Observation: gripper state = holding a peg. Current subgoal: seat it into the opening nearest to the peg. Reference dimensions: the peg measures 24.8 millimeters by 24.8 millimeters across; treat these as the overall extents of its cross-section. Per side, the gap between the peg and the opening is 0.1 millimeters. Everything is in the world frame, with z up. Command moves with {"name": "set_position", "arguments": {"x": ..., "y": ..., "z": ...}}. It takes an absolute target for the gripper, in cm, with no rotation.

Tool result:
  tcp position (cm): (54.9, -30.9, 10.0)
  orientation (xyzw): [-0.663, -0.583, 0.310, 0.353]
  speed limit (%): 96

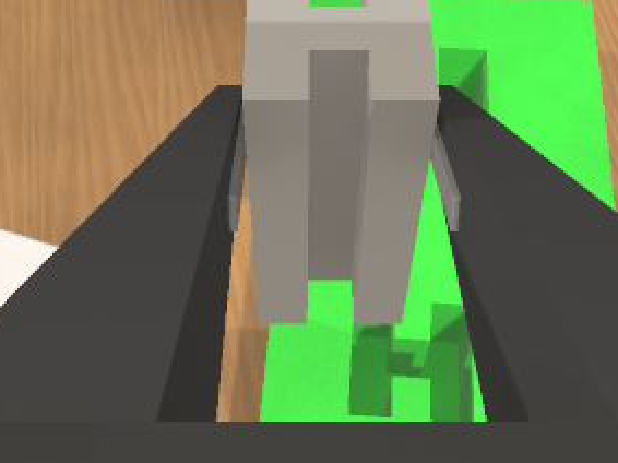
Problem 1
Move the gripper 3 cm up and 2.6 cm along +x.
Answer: {"name": "set_position", "arguments": {"x": 57.5, "y": -30.9, "z": 13.0}}
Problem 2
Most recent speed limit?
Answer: 96%
